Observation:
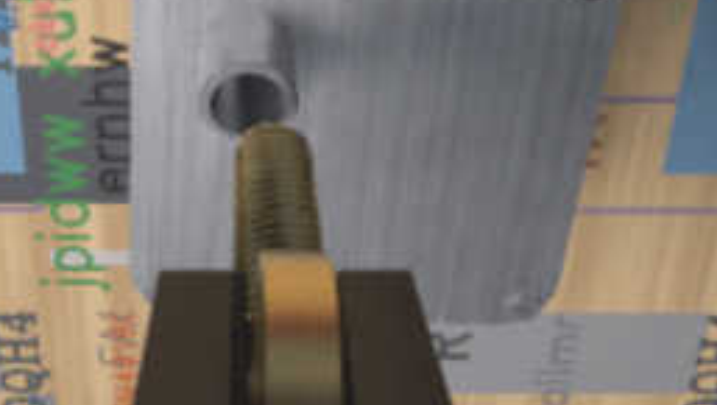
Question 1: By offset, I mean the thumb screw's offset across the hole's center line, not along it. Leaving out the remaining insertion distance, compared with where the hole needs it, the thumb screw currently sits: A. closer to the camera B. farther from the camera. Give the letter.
A
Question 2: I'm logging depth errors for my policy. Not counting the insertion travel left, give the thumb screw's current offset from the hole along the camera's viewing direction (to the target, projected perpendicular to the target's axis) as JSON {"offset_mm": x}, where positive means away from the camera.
{"offset_mm": -1.2}
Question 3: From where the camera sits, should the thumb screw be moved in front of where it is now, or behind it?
behind
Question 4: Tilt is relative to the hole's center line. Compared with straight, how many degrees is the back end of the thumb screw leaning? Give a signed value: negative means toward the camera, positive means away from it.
-5°
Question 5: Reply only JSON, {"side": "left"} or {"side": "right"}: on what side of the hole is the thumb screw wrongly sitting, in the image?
{"side": "right"}
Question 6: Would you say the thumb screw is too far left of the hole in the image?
No
